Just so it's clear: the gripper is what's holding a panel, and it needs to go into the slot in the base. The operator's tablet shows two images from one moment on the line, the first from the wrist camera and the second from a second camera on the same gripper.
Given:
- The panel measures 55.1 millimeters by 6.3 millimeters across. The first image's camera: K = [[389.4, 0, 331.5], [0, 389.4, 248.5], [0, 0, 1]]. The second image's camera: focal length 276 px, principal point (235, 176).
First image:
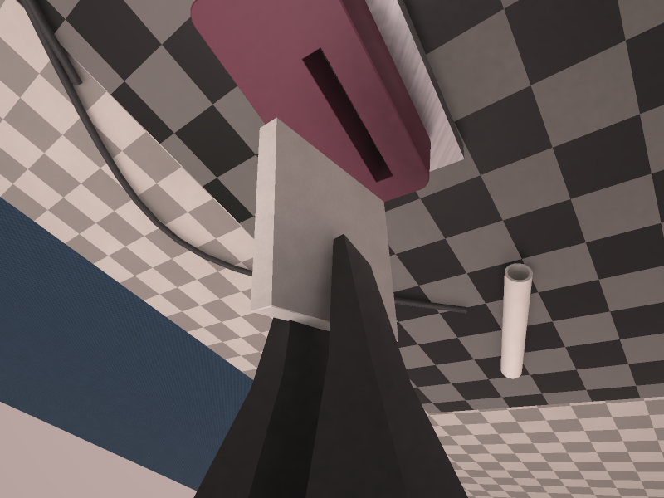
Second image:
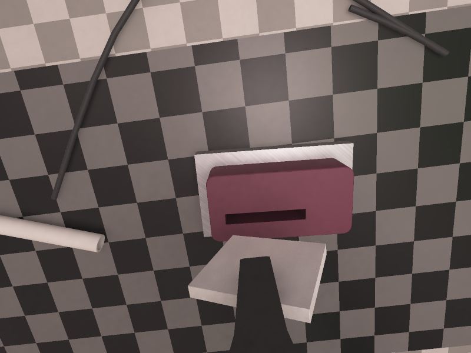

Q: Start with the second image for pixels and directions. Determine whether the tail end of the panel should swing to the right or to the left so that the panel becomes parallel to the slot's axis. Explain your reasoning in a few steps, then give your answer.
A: Leading end at (276, 243)
10 mm back along its center line: (271, 252)
If it were straight, that would be at (279, 253)
The difference has a component of 7.4 px to the left
At about 1.84 px/mm, that's 7.4 / 1.84 = 4.0 mm
Its tail end leans asin(4.0 / 10) = 24° that way, so its leading end points to the right
Answer: Right
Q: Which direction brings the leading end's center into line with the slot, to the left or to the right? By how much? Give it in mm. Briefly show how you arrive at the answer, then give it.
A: Leading end at (276, 243), slot at (265, 216)
Gap along the axis ≈ 36.1 mm
Pushed straight in, it lands at (269, 217)
Its miss has a component of 3.4 px to the right
Scale that way ≈ 1.42 px/mm
Offset = 3.4 / 1.42 = 2.4 mm
Answer: Left, 2.4 mm
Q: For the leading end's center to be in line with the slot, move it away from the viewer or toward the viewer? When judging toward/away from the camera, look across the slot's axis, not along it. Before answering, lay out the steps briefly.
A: The second image: leading end at (276, 243), slot at (265, 216)
The first image: leading end at (331, 170), slot at (351, 123)
Let g be the gap along the axis, d the offset away from the second image's camera, and s the offset to the right in the second image
s ≈ 2.4 mm
In the second image it looks 16.4 mm out along the axis: 0.42 g + 0.91 d - 0.01 s = 16.4
In the first image it looks 15.3 mm out along the axis: 0.48 g - 0.74 d - 0.46 s = 15.3
Solving: g = 36.2 mm, d = 1.3 mm
Answer: Toward
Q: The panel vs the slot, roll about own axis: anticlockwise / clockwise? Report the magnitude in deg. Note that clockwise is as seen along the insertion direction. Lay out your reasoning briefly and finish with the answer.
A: Across its leading end, its midline runs from (233, 239) to (326, 248)
Matched to the slot, that would run from (233, 237) to (326, 251)
So it's rolled about 3° anticlockwise
Answer: Anticlockwise, 3 degrees
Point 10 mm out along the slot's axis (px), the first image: (347, 136)
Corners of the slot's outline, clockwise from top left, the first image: (302, 59), (320, 48), (393, 176), (376, 182)
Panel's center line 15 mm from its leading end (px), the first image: (333, 211)
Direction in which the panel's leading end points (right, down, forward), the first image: [-0.04, -0.91, 0.41]
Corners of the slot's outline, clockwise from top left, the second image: (225, 214), (305, 209), (306, 219), (225, 224)
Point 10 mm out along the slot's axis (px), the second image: (267, 223)
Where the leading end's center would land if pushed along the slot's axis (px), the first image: (349, 116)
